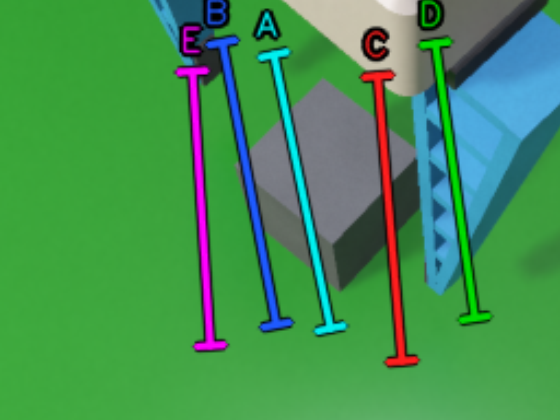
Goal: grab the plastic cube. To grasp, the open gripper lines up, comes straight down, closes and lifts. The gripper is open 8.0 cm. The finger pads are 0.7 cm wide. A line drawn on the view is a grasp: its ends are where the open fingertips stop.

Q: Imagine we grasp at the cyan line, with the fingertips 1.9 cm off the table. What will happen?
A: It slips out as the fingers close.
